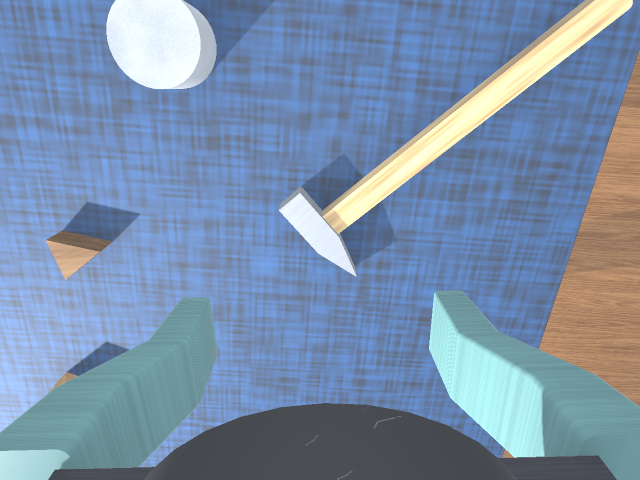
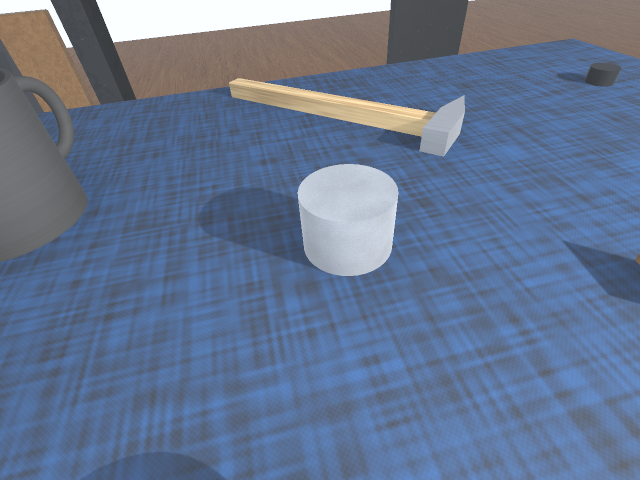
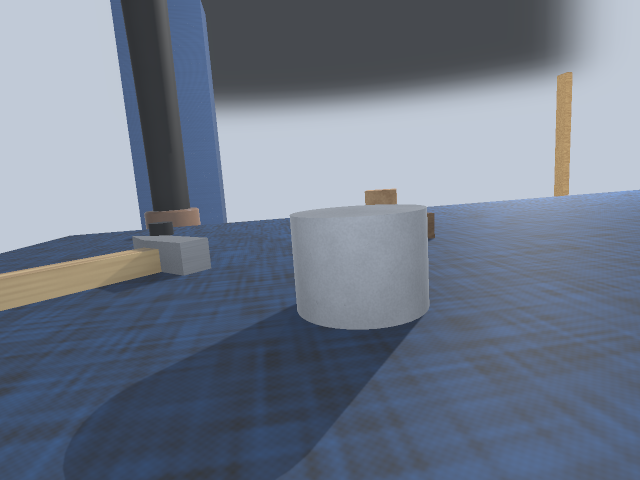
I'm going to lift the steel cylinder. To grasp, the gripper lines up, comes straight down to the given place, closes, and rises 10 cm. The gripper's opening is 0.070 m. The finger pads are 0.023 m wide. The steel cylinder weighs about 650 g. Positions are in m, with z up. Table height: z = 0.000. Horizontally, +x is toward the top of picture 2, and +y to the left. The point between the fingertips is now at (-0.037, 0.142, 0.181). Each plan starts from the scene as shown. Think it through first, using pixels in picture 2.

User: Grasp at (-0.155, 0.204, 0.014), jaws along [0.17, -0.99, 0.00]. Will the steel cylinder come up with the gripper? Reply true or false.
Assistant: Open fingertips: (287, 233) and (405, 215)
Their height above the table: 0.014 m
Way in: clear.
The fingers overlap it by 0.025 m from their tips.
Width at the pads: 0.052 m
Once gripped, the pads press on it head-on.
Weight: about 650 g
Center of mass: (347, 218), 0.001 m horizontally from the middle of where it's gripped
The pads can hold that.
Answer: true

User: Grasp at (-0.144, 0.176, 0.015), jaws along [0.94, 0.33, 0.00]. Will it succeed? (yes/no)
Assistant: Open fingertips: (367, 179) and (424, 247)
Their height above the table: 0.015 m
Way in: clear.
The fingers overlap it by 0.024 m from their tips.
They meet a corner or a slope.
That's too steep for friction to hold.
Answer: no
